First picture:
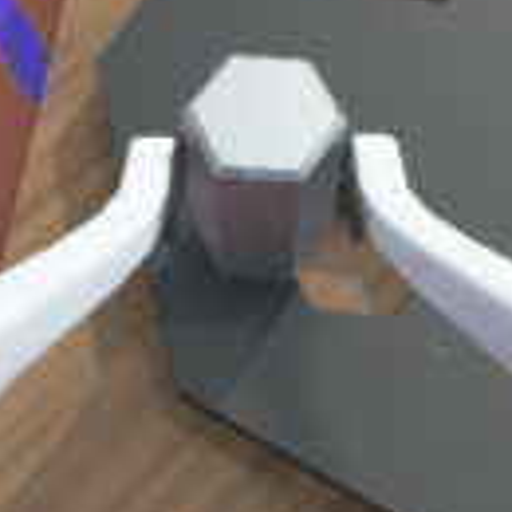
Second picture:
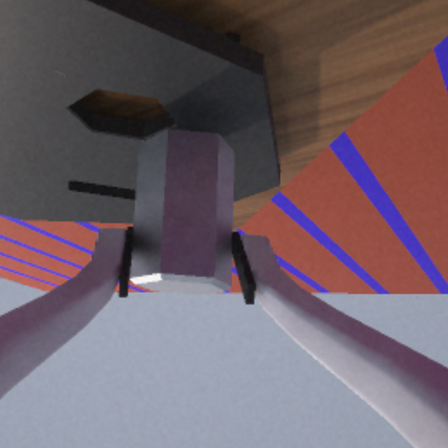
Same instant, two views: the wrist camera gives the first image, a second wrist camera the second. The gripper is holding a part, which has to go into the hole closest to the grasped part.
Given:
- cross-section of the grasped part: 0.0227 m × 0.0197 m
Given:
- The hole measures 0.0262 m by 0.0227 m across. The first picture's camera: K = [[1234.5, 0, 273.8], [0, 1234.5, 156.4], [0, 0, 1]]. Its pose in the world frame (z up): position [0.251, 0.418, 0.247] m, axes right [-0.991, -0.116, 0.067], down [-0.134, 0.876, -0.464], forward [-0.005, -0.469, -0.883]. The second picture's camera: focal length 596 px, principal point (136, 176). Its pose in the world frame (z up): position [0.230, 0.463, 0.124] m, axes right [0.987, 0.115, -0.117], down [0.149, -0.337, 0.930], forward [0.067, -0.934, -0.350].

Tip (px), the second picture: (187, 143)
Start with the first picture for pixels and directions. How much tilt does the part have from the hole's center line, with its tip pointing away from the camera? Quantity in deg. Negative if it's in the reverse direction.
-1.2
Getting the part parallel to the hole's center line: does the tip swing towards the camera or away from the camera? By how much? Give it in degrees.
Away, 1.2 degrees
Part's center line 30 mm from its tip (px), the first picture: (263, 128)
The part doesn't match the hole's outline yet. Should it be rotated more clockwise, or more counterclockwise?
It should be rotated more clockwise.
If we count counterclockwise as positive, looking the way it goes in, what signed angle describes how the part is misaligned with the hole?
2.8°
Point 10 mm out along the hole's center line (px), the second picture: (116, 155)
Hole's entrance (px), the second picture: (122, 116)
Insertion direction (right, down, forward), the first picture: [-0.07, 0.46, 0.88]
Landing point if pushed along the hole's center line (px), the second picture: (188, 127)
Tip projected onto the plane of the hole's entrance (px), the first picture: (259, 234)
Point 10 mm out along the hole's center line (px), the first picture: (365, 221)
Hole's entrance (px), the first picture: (357, 247)
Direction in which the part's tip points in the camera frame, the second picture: [0.07, -0.94, 0.32]
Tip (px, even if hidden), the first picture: (261, 223)
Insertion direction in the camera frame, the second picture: [0.12, -0.93, 0.35]
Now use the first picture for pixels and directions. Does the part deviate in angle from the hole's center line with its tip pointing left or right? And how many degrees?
Right, 2.9 degrees
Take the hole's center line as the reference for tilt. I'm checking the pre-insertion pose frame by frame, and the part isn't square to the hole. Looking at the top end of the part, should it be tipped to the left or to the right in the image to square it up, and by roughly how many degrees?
To the right, about 2.9°
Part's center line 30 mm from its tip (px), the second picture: (181, 268)
